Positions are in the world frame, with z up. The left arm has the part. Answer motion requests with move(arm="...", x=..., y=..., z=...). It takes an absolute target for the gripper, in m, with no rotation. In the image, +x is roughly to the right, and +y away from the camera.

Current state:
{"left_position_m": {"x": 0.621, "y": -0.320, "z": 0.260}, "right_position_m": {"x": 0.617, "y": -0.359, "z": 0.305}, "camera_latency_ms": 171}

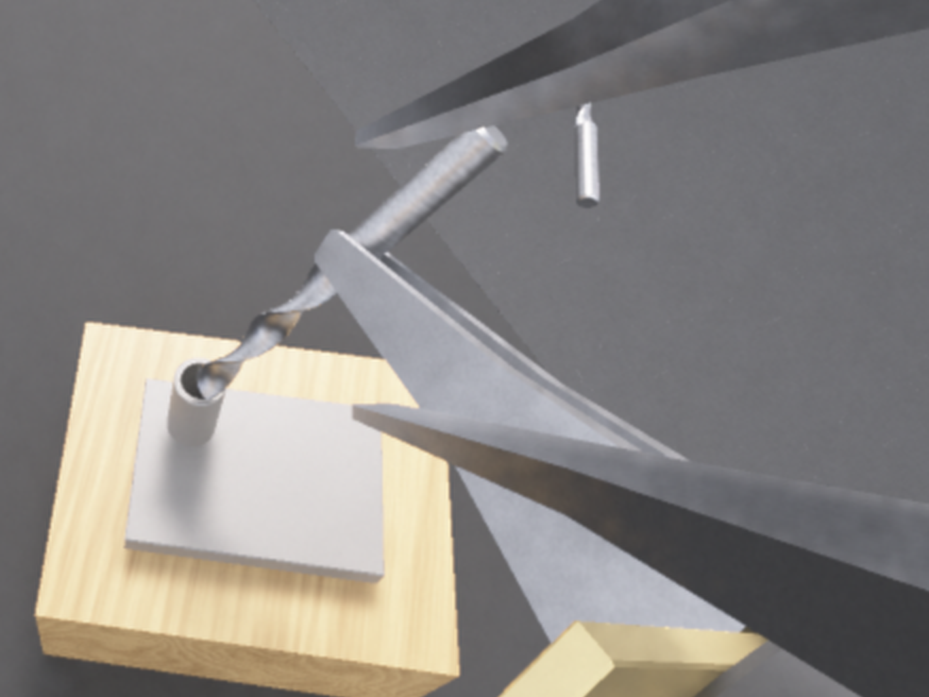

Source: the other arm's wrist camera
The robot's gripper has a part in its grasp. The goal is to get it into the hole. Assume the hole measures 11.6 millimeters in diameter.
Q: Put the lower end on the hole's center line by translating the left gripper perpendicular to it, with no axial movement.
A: move(arm="left", x=0.620, y=-0.317, z=0.260)
